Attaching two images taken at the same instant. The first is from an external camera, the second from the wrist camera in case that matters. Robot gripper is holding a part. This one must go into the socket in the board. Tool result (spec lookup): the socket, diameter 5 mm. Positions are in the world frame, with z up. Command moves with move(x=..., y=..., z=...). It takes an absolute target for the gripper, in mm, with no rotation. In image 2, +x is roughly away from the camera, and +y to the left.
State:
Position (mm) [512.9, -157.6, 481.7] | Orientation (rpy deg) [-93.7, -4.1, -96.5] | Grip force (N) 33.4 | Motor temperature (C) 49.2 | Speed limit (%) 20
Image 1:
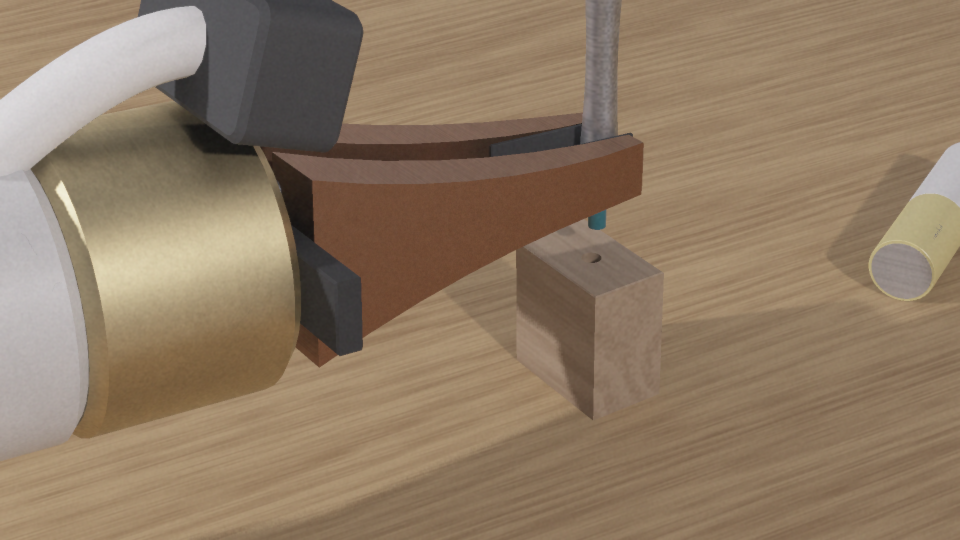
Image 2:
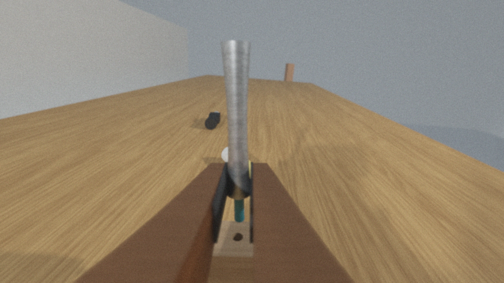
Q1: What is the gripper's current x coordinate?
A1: 512.9 mm

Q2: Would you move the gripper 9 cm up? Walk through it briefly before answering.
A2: Now at [512.9, -157.6, 481.7]
Move by [0.0, 0.0, 90.0]
x: 512.9 + 0.0 = 512.9
y: -157.6 + 0.0 = -157.6
z: 481.7 + 90.0 = 571.7
Answer: move(x=512.9, y=-157.6, z=571.7)

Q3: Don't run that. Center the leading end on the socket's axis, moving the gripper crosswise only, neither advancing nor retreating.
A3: move(x=511.8, y=-157.1, z=481.7)
